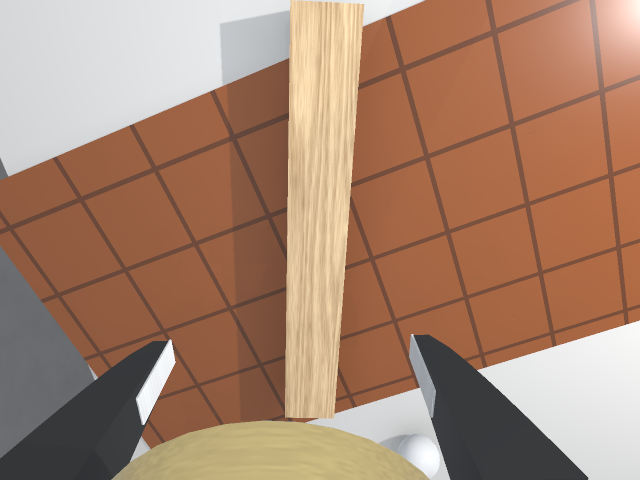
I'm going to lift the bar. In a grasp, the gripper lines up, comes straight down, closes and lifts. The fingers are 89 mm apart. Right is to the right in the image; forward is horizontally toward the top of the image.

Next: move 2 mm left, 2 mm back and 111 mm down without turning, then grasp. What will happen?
It's held firmly, and lifts cleanly.
